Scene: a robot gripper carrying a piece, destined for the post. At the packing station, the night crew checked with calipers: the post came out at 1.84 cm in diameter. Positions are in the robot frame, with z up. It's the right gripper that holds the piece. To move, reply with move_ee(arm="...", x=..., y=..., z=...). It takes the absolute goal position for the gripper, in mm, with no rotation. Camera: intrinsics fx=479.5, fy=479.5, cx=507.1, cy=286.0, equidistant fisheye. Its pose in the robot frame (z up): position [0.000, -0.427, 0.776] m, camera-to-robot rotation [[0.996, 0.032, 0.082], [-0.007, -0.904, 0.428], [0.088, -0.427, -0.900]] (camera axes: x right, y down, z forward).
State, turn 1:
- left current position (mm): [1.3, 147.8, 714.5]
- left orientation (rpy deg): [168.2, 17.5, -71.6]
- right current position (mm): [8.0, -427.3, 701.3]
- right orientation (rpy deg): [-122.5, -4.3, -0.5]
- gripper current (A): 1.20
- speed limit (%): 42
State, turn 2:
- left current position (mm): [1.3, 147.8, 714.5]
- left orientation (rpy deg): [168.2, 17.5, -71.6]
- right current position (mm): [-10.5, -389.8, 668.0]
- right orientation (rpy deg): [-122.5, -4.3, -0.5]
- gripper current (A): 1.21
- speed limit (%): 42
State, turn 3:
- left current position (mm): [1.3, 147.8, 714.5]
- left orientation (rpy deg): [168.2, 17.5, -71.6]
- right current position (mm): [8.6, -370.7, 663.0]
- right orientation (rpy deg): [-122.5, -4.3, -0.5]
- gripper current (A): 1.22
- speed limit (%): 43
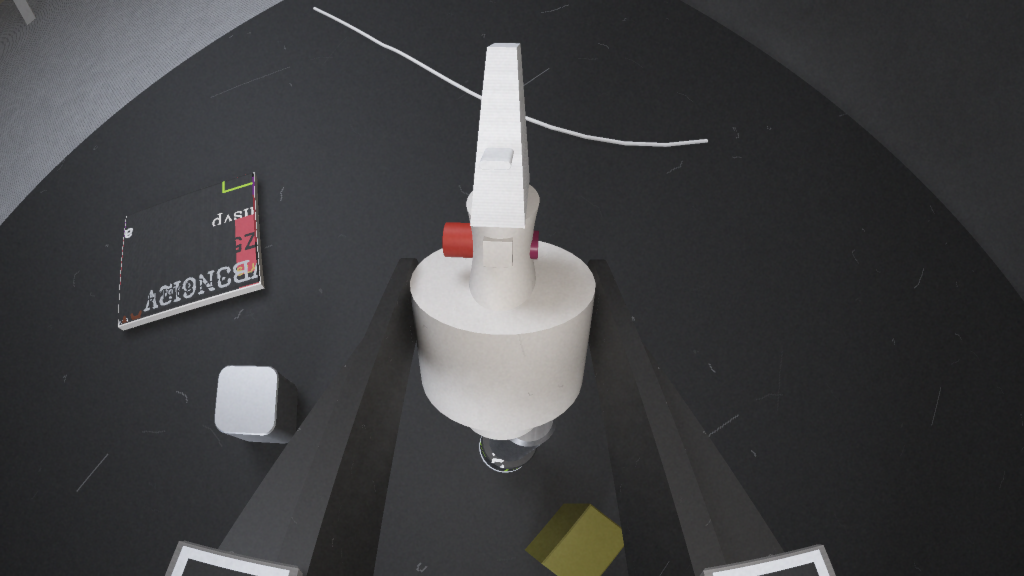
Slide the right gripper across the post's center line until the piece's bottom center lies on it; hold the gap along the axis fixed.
move_ee(arm="right", x=17.4, y=-371.2, z=663.0)

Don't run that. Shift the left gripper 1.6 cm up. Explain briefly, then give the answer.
Now at [1.3, 147.8, 714.5]
Move by [0.0, 0.0, 16.0]
x: 1.3 + 0.0 = 1.3
y: 147.8 + 0.0 = 147.8
z: 714.5 + 16.0 = 730.5
So: move_ee(arm="left", x=1.3, y=147.8, z=730.5)
